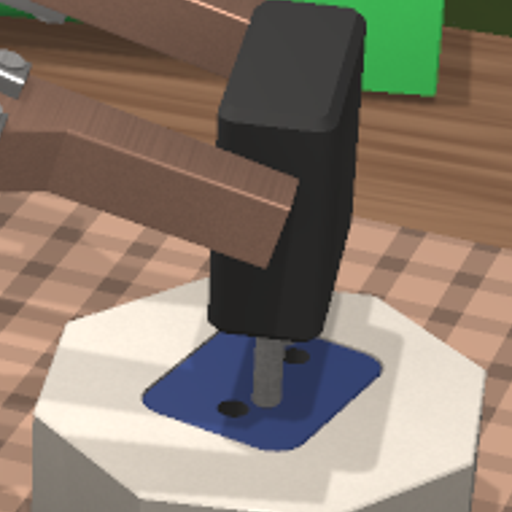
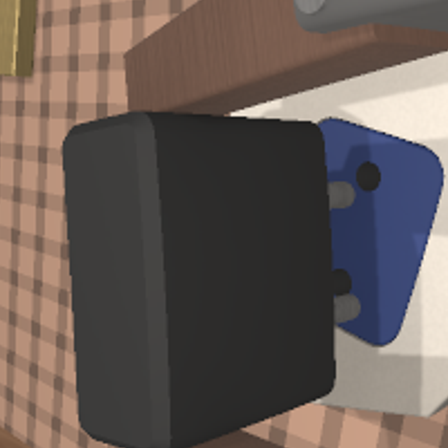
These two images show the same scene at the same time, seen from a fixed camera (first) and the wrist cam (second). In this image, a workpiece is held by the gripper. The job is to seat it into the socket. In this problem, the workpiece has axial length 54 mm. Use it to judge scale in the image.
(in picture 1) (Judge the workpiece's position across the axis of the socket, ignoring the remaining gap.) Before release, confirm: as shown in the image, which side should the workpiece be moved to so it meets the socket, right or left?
Left
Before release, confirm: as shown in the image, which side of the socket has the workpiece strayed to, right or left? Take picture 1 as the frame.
Right
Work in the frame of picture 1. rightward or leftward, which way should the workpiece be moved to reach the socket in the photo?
leftward
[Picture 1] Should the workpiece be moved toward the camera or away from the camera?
toward the camera
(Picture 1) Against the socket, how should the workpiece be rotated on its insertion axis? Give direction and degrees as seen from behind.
Clockwise 22°
